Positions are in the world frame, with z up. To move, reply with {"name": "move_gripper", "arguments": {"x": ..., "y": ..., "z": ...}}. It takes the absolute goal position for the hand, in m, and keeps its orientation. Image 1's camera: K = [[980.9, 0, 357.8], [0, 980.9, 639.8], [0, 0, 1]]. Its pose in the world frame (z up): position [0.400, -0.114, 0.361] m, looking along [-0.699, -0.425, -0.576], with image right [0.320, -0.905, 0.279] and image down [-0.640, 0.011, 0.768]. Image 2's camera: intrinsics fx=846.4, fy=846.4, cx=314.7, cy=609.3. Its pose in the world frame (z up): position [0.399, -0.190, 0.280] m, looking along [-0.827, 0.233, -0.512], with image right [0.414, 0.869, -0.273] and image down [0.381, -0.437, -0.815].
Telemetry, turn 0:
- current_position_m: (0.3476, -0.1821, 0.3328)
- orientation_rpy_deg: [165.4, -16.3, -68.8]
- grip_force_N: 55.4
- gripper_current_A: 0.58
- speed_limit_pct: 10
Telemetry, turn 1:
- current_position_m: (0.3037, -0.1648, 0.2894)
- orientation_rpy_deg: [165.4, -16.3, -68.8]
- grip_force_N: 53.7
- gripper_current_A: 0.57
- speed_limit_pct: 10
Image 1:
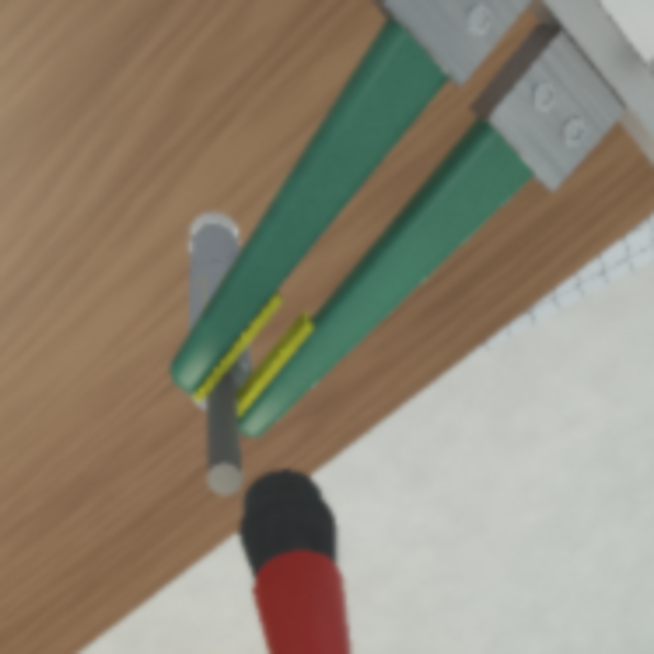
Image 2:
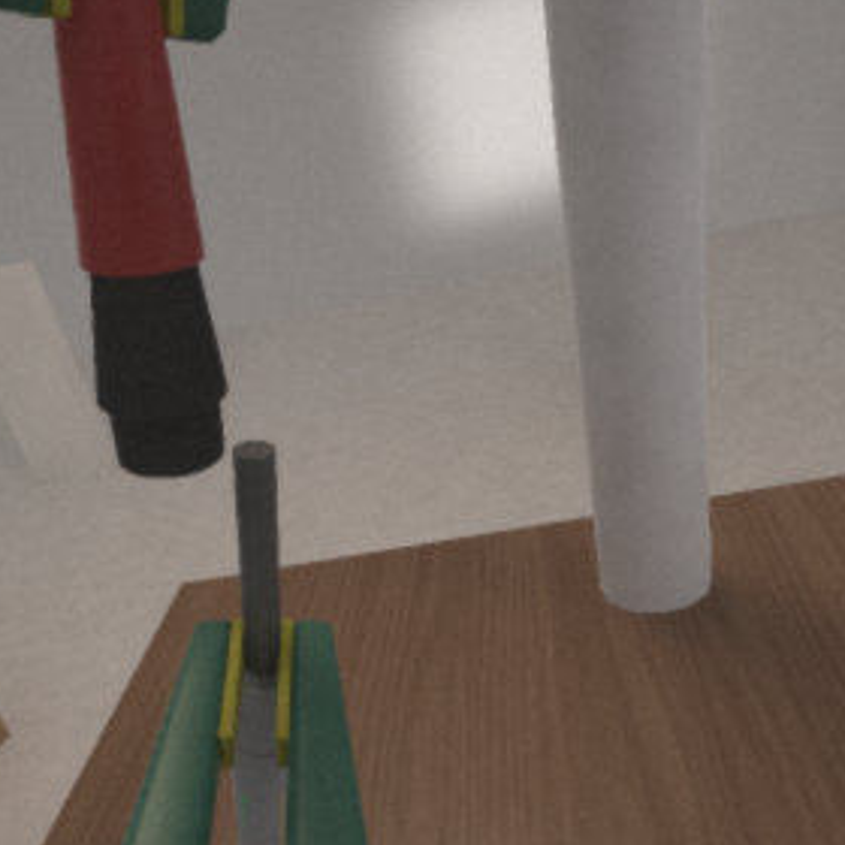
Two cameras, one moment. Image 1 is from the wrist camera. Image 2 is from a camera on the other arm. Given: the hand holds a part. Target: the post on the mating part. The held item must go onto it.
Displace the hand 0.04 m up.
{"name": "move_gripper", "arguments": {"x": 0.3037, "y": -0.1648, "z": 0.3294}}
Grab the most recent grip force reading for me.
53.7 N
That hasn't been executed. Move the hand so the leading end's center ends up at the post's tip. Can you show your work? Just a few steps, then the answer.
Now at (0.3037, -0.1648, 0.2894)
Move by (0.0019, 0.0098, -0.0030)
x: 0.3037 + 0.0019 = 0.3056
y: -0.1648 + 0.0098 = -0.1550
z: 0.2894 - 0.0030 = 0.2864
=> {"name": "move_gripper", "arguments": {"x": 0.3056, "y": -0.1550, "z": 0.2864}}
